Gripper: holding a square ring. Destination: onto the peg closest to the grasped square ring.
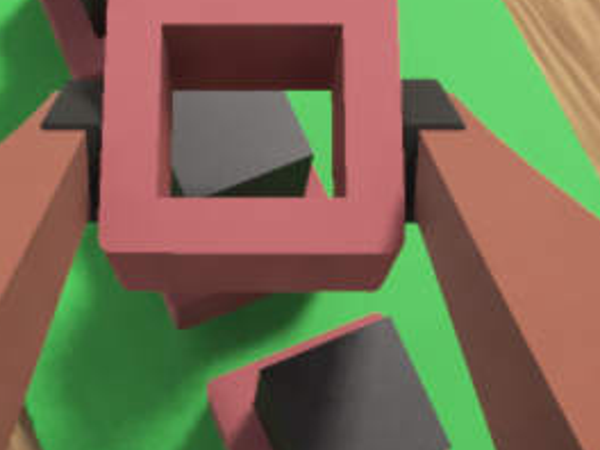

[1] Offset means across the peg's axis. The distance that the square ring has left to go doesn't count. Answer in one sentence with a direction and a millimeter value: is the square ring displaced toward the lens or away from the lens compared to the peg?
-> It is displaced 15.5 mm toward the lens.
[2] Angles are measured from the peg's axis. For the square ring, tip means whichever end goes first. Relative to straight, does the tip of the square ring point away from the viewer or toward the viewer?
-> away
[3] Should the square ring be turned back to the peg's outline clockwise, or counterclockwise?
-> counterclockwise
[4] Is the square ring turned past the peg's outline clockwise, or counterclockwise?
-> clockwise
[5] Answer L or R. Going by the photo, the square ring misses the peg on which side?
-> R
